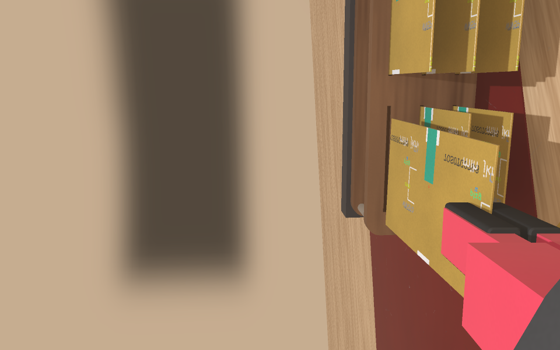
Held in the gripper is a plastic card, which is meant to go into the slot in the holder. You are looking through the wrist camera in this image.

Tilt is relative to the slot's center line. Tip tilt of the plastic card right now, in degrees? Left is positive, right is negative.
+4°

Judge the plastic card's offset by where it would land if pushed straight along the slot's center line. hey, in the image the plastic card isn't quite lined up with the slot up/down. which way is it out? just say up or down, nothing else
down

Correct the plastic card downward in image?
No

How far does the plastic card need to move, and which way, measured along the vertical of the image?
5.1 mm toward the top
